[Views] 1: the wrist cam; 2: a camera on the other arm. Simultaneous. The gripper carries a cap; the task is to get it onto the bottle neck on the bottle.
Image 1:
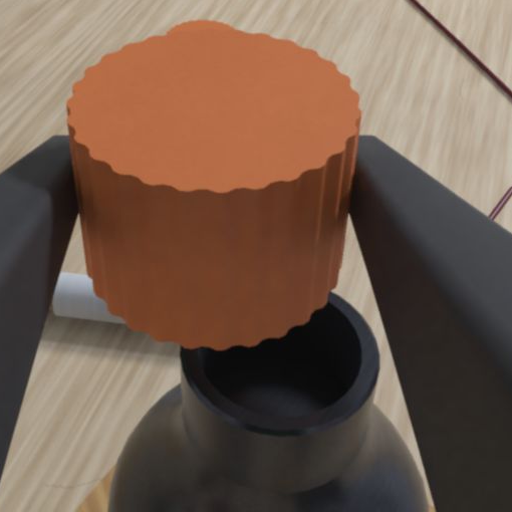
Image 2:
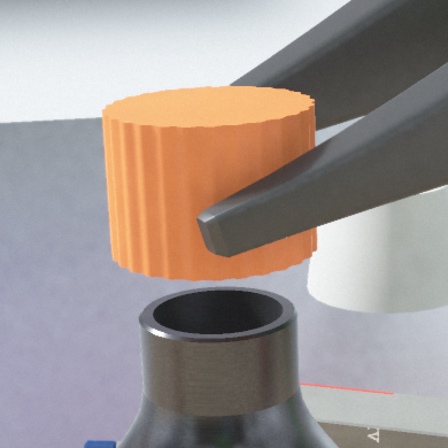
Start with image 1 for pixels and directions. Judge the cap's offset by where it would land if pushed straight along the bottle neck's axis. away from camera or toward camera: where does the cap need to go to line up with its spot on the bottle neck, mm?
toward camera, 3.9 mm
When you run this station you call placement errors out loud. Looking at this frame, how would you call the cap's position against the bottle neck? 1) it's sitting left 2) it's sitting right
1
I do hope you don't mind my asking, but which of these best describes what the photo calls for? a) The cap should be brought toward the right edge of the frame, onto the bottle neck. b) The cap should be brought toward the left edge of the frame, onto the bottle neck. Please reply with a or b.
a
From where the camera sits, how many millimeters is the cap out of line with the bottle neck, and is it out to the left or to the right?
10.2 mm, to the left
